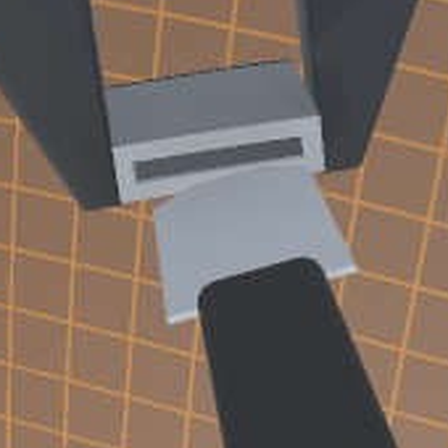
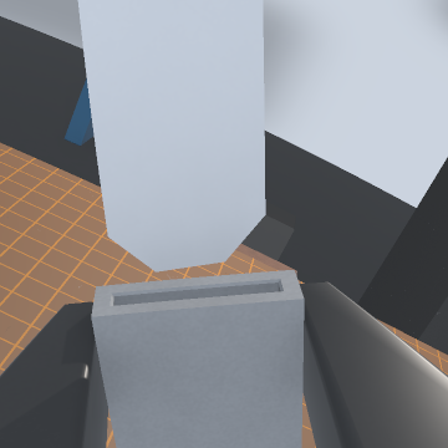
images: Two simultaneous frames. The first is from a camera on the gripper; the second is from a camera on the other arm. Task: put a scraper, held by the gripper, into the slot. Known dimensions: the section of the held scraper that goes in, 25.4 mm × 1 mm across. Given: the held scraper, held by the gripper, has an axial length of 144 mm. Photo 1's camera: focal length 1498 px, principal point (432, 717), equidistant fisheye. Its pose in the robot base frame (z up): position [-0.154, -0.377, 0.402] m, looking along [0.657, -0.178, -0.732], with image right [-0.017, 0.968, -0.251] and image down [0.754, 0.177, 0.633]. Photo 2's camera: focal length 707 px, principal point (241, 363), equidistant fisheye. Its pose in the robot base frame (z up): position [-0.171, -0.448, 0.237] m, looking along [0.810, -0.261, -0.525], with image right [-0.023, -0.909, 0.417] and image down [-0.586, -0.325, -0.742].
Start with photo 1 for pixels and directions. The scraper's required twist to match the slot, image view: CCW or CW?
CW
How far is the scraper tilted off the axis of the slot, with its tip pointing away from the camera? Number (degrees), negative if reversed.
+4
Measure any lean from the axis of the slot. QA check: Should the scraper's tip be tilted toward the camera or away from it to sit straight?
The tip should be tilted 4° toward the camera.
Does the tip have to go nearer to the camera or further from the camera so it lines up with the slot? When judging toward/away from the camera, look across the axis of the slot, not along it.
Nearer
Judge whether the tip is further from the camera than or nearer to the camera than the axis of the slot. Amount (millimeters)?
Further, 2.1 mm
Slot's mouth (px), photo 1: (219, 158)
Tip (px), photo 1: (227, 176)
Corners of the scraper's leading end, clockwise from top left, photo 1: (192, 185), (261, 165), (261, 168), (193, 188)
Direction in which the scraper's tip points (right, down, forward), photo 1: [-0.20, -0.59, 0.78]
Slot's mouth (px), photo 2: (196, 291)
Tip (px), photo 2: (190, 266)
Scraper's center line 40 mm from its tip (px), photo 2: (173, 26)
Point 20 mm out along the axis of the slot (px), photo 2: (187, 178)
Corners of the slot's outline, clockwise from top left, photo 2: (113, 294), (278, 280), (281, 290), (112, 304)
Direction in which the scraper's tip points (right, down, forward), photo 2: [0.02, 0.77, 0.64]
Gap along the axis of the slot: 3.9 mm
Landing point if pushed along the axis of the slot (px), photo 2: (192, 286)
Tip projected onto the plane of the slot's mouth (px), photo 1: (224, 169)
